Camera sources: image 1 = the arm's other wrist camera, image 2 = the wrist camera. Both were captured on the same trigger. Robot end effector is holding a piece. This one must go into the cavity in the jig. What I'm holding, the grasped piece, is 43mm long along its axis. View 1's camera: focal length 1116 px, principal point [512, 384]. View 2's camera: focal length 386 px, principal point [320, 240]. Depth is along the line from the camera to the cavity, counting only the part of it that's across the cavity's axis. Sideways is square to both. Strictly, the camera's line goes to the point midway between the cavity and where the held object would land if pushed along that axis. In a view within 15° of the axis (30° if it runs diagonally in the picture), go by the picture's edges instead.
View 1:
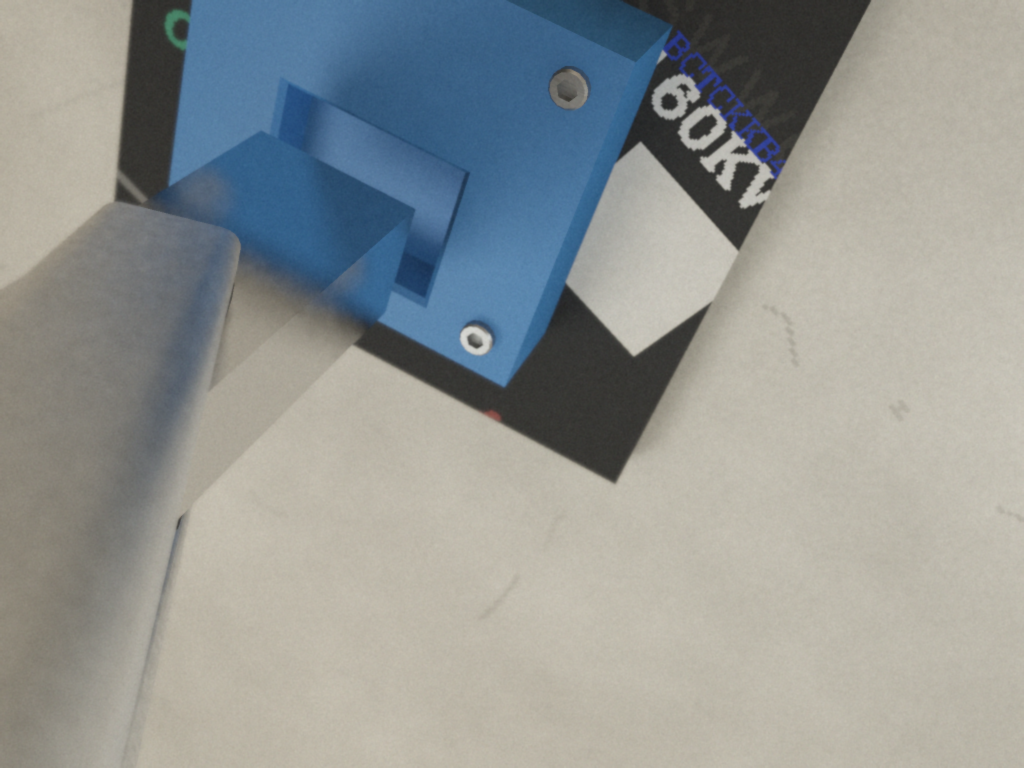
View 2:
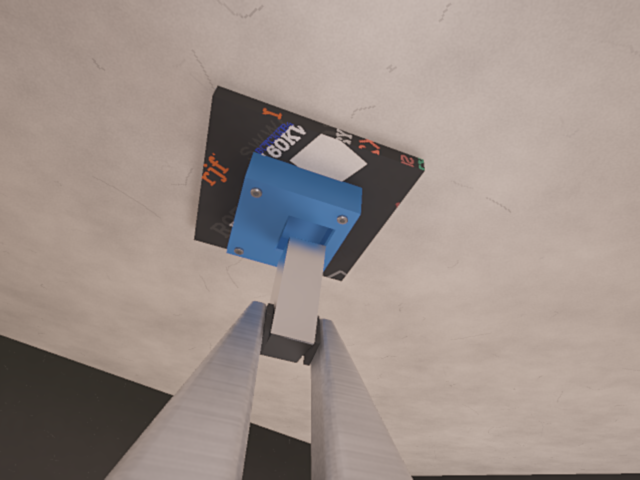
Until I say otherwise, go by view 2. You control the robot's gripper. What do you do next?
It's lined up and straight, so slide it straight in.
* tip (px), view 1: [326, 222]
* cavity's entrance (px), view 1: [355, 196]
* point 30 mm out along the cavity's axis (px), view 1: [214, 307]
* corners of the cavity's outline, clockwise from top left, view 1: [284, 85], [462, 175], [422, 301], [259, 216]
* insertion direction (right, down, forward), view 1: [0.37, -0.51, 0.78]
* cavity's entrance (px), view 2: [303, 240]
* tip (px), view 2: [301, 254]
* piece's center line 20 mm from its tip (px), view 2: [294, 294]
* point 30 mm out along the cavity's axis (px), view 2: [293, 300]
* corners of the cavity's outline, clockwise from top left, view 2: [289, 217], [333, 230], [315, 260], [275, 249]
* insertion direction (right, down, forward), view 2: [0.11, -0.77, 0.62]
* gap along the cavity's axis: 7.7 mm
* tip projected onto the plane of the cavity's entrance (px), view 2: [303, 240]
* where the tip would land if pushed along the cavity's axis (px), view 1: [357, 197]
